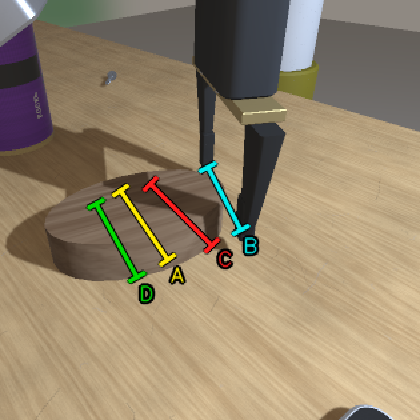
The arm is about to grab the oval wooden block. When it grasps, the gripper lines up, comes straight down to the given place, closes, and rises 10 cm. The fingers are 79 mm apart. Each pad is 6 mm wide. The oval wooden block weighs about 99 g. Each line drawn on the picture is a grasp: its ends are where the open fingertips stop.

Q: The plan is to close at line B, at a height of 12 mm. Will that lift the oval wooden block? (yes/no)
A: no
